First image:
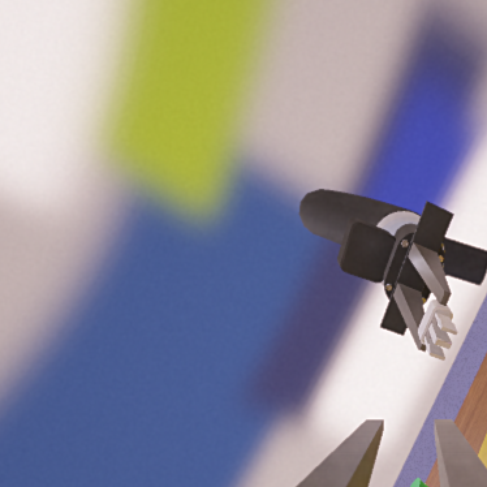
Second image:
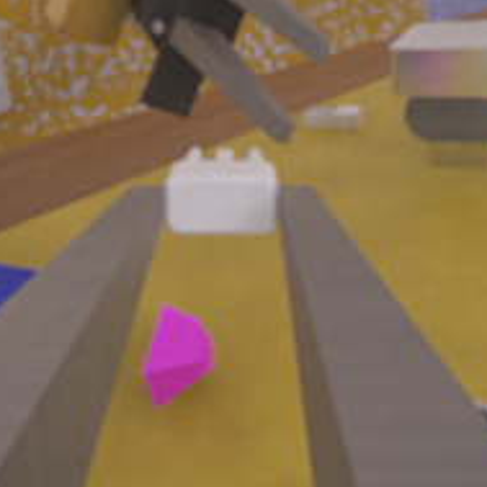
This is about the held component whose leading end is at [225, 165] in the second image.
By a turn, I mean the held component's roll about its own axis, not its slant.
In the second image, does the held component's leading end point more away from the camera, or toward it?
away
